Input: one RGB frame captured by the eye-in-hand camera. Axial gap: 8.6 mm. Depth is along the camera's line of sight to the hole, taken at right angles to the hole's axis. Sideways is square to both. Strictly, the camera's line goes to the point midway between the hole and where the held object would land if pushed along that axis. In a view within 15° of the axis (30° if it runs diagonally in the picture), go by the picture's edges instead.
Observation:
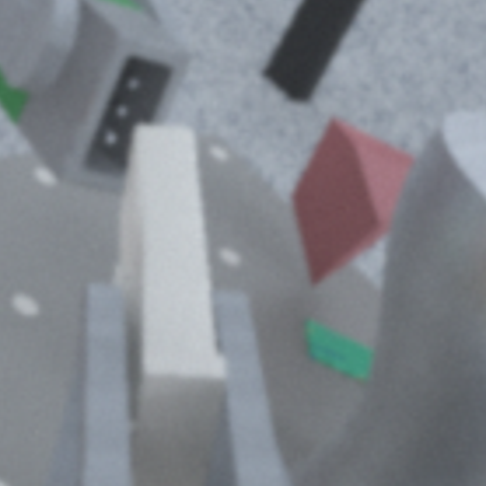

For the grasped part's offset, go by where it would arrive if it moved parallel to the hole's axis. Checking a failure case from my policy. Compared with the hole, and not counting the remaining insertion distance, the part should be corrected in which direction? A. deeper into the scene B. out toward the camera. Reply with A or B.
B

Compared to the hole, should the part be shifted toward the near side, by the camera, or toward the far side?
Toward the near side, 1 mm.

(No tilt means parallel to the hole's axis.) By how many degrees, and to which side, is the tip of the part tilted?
24° to the right

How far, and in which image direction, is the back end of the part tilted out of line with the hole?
24° to the left

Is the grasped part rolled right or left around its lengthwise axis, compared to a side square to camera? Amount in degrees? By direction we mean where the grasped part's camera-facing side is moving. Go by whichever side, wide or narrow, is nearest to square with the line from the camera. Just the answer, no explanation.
Right, 11°

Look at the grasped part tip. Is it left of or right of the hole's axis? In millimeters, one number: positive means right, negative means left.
-2

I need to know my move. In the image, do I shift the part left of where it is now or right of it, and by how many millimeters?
Right of it, 2 mm

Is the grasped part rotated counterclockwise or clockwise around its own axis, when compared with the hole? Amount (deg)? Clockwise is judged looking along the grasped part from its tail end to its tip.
Counterclockwise, 20°

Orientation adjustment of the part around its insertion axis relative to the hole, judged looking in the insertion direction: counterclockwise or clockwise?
clockwise
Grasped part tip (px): [155, 176]
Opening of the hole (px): [128, 117]
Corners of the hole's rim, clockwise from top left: [127, 53], [175, 67], [128, 180], [79, 169]
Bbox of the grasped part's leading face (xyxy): [119, 122, 193, 229]
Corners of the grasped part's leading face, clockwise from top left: [135, 122], [193, 126], [175, 229], [119, 225]
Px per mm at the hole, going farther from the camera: 8.3
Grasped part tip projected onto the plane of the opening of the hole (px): [120, 138]
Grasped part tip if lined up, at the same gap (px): [164, 154]
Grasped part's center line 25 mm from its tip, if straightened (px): [289, 322]
